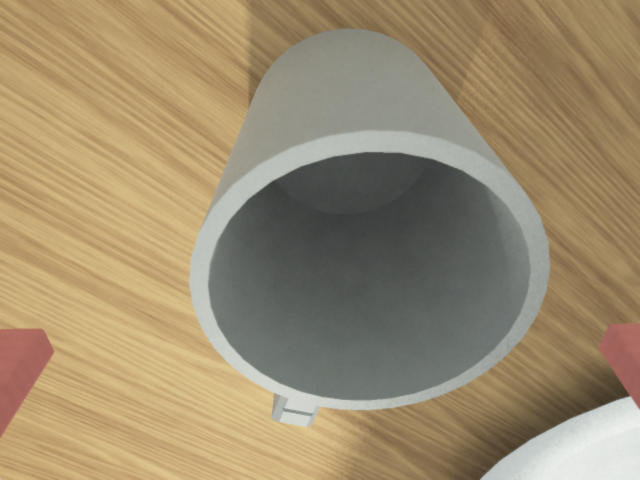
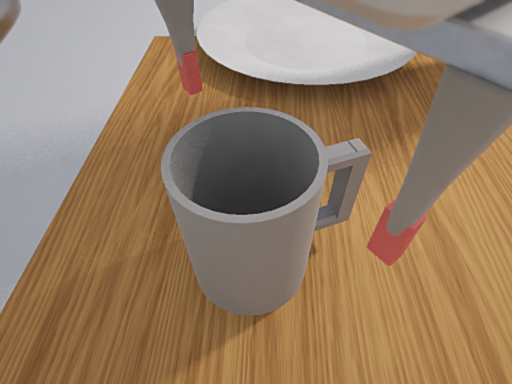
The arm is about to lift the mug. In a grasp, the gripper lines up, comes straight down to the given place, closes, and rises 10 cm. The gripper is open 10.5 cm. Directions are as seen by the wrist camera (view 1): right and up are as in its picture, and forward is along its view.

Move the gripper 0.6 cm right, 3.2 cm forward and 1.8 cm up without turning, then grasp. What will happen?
It's held firmly, and lifts cleanly.

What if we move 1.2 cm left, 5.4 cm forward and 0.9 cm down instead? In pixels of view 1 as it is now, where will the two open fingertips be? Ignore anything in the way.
(113, 332) and (455, 329)

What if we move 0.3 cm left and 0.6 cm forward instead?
(52, 336) and (569, 331)

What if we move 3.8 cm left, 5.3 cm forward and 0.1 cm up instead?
(29, 300) and (372, 297)
